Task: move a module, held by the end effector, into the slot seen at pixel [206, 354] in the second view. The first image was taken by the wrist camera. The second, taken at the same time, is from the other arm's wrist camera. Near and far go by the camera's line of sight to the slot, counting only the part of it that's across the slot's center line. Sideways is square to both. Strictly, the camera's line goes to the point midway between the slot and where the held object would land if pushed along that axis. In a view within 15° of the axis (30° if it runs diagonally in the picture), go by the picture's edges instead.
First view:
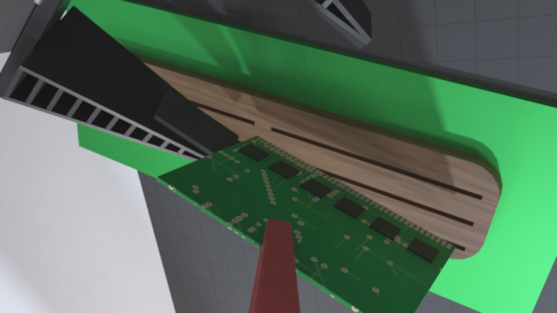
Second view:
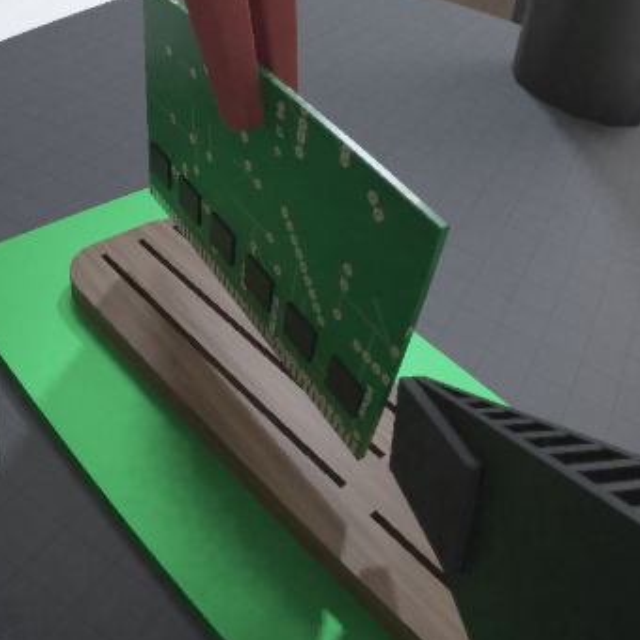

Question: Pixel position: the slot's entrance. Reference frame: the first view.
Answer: (367, 160)

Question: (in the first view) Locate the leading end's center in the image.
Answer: (347, 188)

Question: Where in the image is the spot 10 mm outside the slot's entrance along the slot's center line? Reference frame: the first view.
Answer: (357, 170)

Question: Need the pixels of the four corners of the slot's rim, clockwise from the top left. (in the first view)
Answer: (274, 127), (477, 194), (476, 198), (274, 131)

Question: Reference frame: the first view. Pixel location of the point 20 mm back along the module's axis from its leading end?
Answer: (323, 206)

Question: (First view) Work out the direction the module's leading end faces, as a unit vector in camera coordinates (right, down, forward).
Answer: [0.53, -0.26, 0.81]

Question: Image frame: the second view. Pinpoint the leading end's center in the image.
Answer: (241, 305)

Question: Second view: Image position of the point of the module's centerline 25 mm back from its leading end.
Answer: (249, 216)

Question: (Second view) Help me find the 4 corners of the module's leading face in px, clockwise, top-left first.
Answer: (153, 197), (159, 196), (358, 449), (351, 453)

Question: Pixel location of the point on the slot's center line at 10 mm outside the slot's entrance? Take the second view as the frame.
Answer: (209, 321)

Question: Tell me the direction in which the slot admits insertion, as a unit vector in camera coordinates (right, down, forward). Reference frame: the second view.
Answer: [-0.04, 0.76, 0.64]

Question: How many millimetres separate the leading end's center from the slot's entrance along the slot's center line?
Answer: 12.3 mm

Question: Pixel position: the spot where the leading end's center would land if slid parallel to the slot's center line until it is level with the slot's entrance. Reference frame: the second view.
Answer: (236, 346)

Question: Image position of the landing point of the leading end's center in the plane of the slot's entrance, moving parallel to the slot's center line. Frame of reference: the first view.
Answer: (359, 175)

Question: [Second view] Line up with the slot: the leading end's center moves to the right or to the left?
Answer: Left

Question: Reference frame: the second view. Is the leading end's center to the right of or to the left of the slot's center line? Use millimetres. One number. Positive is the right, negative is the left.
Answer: 6.4

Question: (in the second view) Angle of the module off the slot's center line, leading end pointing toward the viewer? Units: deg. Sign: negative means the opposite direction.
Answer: -6.3

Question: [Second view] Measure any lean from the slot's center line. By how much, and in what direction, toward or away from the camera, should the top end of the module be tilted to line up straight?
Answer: 6.3° away from the camera

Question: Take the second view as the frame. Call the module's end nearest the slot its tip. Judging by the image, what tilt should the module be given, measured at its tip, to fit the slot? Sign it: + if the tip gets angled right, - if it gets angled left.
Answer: -1.6°

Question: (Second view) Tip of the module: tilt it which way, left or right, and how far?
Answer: 1.6° to the left

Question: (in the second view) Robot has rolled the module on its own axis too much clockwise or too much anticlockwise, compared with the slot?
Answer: clockwise

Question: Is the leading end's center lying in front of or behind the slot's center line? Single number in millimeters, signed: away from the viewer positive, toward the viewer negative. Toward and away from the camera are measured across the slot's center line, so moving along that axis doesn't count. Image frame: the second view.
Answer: 3.6

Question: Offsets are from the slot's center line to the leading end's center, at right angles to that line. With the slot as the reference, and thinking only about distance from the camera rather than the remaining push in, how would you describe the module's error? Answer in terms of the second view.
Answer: Further from the camera than the target
